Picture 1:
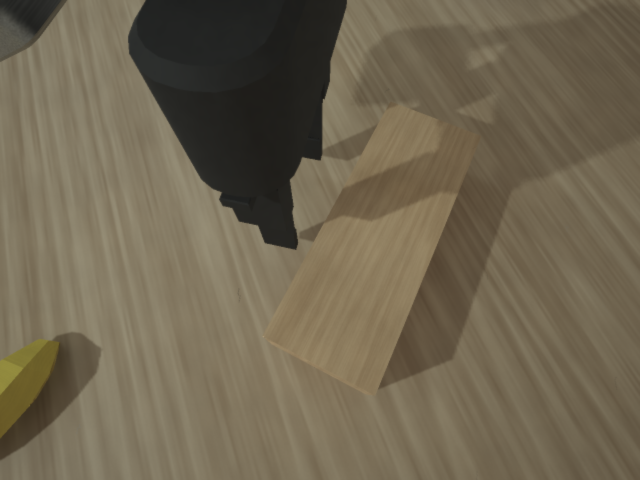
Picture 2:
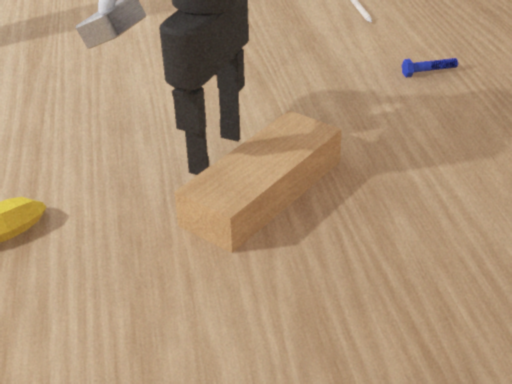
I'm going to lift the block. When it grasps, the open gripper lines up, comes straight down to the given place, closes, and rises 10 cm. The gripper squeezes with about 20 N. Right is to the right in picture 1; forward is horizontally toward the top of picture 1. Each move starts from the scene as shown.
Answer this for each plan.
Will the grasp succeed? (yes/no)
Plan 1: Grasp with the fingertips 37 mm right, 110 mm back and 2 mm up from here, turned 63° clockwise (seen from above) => no
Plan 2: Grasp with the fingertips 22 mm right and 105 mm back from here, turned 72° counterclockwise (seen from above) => no
